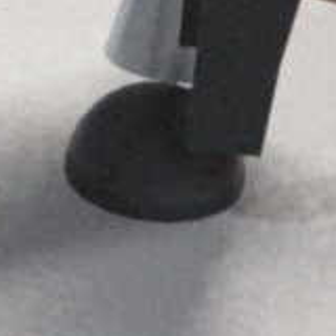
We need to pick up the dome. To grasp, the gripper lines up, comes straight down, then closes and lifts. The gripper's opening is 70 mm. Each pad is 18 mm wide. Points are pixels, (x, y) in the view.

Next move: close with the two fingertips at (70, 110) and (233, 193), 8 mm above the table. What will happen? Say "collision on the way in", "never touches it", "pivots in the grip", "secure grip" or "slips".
secure grip
